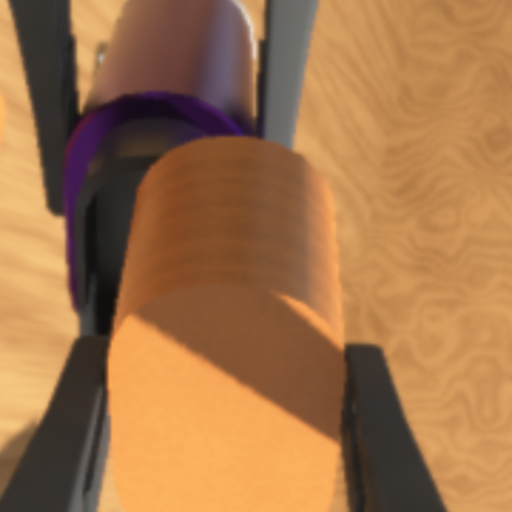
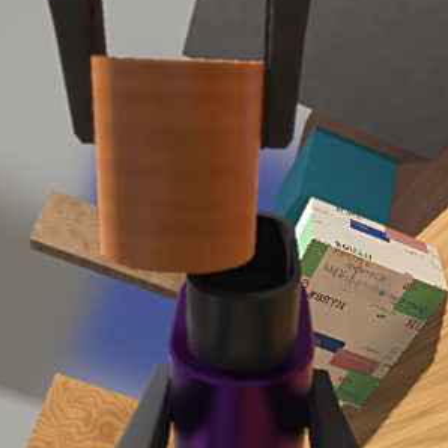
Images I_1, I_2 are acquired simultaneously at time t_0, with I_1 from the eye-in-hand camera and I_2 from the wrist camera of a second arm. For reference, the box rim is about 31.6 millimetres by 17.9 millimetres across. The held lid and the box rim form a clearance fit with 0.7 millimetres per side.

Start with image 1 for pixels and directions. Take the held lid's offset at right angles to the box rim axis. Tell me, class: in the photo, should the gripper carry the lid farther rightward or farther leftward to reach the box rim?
It should carry it farther leftward.
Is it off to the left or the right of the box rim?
right
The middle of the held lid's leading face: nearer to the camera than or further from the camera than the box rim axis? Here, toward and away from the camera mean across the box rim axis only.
nearer
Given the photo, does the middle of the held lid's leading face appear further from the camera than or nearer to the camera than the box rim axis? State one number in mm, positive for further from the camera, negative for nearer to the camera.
-4
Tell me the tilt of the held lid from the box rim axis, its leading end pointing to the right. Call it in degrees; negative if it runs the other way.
0.1
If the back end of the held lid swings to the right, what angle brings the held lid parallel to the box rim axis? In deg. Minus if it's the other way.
0.1
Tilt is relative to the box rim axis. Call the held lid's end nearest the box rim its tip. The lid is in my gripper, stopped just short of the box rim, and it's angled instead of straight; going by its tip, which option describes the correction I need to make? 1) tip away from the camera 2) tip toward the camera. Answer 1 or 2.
1
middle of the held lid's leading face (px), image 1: (233, 269)
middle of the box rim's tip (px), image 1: (151, 280)
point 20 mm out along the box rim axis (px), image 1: (137, 367)
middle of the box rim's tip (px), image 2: (244, 248)
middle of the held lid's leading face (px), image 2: (183, 236)
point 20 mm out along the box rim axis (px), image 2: (247, 126)
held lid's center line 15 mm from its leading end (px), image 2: (184, 138)
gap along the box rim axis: 4 mm
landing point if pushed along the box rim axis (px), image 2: (184, 256)
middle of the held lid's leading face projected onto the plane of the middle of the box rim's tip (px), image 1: (233, 256)
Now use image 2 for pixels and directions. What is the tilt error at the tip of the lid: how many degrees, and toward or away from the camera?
11.0° toward the camera
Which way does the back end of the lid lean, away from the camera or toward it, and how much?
Away from the camera, 11.0 degrees.
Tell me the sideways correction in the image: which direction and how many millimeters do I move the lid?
Right, 10 mm
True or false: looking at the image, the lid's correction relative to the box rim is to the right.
True
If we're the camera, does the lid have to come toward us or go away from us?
away from us
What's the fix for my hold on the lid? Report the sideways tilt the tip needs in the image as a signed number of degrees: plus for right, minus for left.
1.6°
